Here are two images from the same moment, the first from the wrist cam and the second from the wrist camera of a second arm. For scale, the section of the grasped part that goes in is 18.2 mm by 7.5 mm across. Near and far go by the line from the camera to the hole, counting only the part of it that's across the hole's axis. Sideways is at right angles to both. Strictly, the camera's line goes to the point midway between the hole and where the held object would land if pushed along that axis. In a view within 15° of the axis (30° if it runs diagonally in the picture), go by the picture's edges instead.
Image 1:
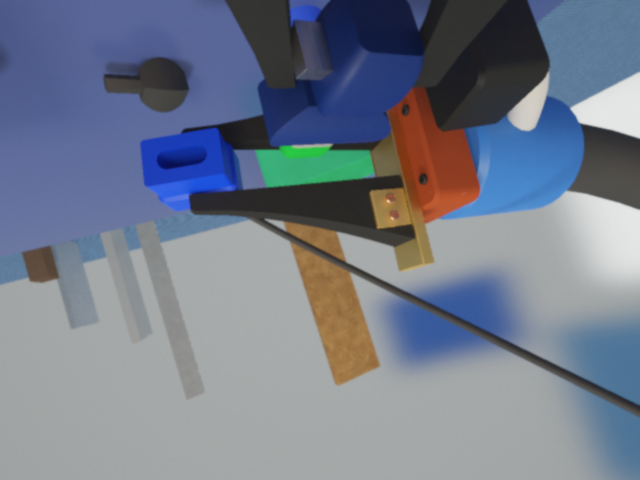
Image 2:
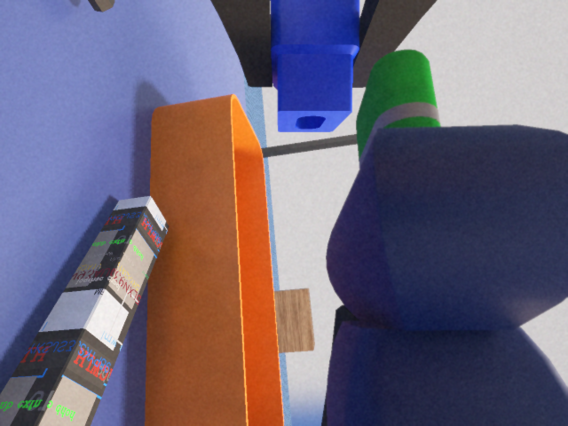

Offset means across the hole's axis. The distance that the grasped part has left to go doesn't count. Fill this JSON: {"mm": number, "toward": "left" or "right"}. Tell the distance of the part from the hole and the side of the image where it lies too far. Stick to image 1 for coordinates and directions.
{"mm": 41, "toward": "right"}

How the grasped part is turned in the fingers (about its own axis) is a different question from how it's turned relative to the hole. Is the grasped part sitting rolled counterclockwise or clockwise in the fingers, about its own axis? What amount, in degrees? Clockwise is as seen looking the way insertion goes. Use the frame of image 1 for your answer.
14.1° counterclockwise

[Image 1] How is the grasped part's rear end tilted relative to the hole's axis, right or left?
Right

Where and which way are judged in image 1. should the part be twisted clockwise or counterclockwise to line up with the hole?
clockwise

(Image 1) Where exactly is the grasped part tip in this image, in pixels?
[303, 148]

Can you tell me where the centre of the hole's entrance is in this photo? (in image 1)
[181, 156]

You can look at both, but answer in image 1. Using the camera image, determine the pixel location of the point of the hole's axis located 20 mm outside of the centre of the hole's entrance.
[157, 129]

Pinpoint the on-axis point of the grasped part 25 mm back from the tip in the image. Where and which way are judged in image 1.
[330, 107]

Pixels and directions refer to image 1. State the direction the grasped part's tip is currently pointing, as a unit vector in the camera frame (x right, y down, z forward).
[-0.36, 0.25, 0.90]

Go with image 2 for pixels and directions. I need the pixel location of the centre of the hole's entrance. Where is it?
[309, 123]

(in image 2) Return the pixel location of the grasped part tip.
[387, 94]

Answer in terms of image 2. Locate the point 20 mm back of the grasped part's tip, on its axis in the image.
[402, 223]

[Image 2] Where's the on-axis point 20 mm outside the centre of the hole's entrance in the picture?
[309, 191]

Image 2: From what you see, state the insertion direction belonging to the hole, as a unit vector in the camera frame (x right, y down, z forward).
[-0.01, -1.00, -0.08]

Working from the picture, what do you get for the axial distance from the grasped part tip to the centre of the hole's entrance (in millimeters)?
5

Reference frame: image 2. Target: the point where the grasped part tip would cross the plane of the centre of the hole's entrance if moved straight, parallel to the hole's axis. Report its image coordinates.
[387, 61]

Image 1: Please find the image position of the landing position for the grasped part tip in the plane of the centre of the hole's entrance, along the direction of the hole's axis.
[303, 154]

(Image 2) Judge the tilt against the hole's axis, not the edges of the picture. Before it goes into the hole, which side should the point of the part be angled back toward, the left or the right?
It should be angled back toward the right.

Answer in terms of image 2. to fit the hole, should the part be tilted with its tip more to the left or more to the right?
right

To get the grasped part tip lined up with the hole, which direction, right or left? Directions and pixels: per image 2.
Left

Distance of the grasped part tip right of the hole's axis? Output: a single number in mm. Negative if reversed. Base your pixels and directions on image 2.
15
